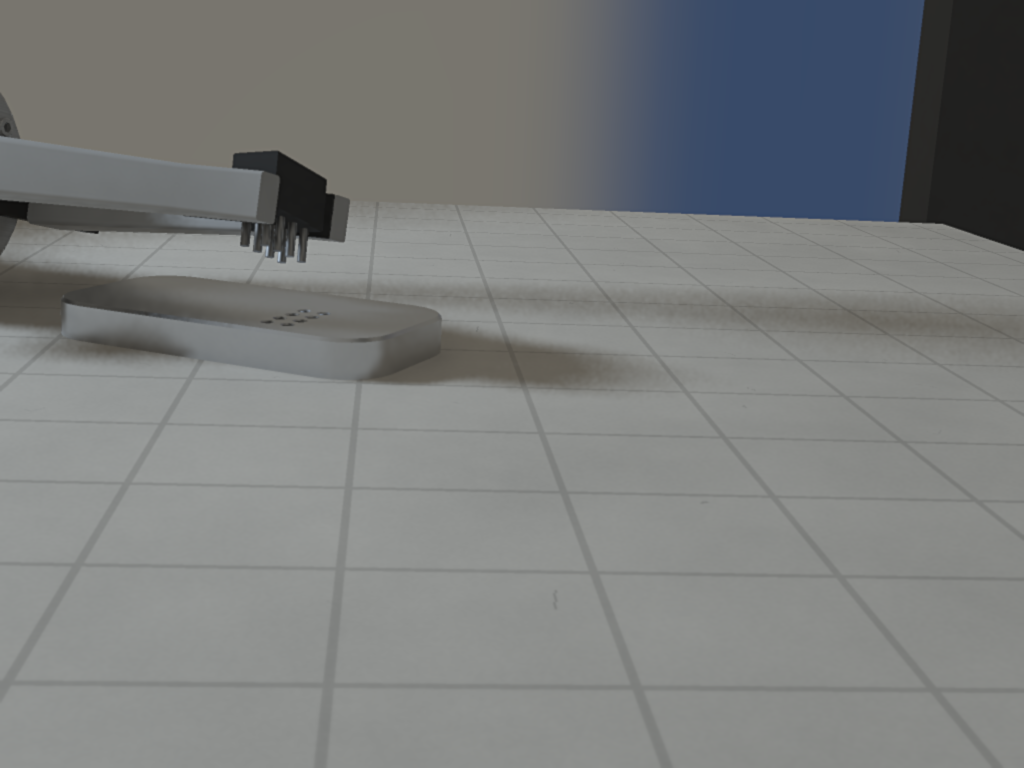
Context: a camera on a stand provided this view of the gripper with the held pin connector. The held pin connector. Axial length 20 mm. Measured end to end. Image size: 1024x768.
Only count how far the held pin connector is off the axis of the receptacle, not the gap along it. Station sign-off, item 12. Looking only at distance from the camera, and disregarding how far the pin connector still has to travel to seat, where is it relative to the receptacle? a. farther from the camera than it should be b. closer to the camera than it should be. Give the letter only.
a
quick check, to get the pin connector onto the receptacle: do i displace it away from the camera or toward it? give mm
toward the camera, 2.6 mm
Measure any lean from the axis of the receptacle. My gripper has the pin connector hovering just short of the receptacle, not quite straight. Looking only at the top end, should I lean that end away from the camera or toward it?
Toward the camera.
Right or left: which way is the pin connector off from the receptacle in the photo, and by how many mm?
Left, 5.0 mm
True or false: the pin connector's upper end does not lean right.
false
